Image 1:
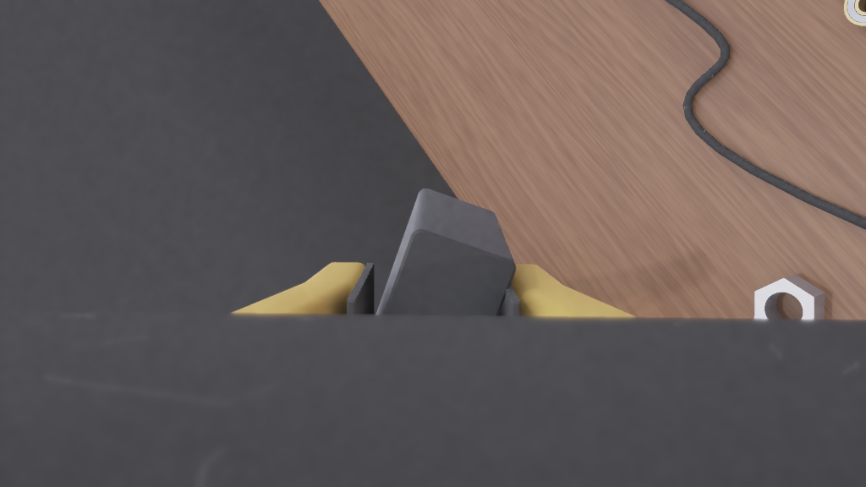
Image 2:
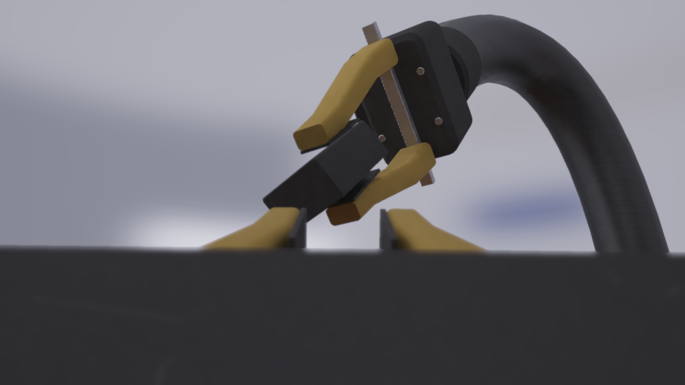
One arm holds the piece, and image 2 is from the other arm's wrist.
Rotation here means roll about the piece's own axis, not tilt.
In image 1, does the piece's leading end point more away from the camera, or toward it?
Away
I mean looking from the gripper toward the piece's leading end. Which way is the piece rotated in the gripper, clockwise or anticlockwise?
Clockwise
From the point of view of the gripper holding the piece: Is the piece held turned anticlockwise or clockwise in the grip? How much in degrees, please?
18.9 degrees clockwise
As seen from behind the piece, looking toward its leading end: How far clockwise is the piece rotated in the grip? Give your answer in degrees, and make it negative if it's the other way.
+18.9
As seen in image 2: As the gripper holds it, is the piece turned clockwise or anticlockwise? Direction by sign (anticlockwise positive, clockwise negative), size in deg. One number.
+18.9
